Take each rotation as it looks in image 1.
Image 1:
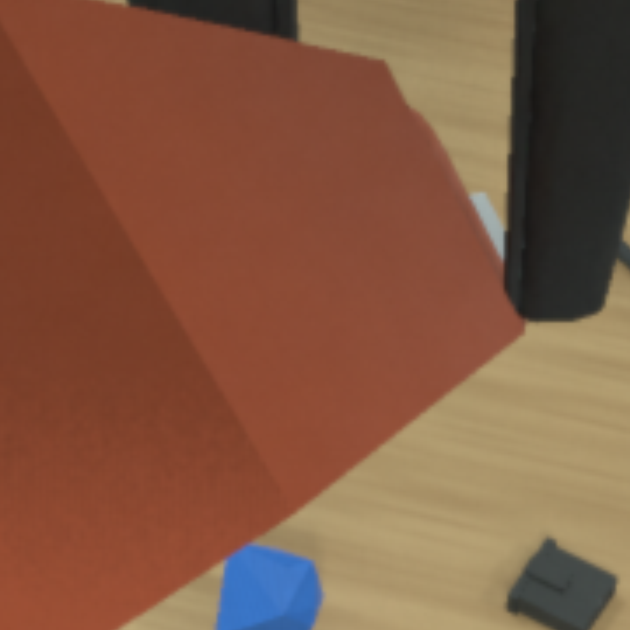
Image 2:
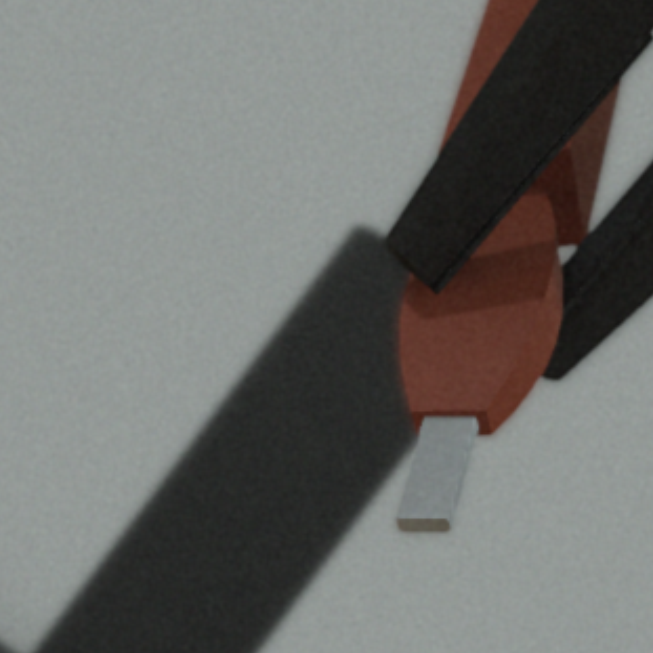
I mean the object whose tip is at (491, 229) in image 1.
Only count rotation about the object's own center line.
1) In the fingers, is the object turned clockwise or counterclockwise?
counterclockwise
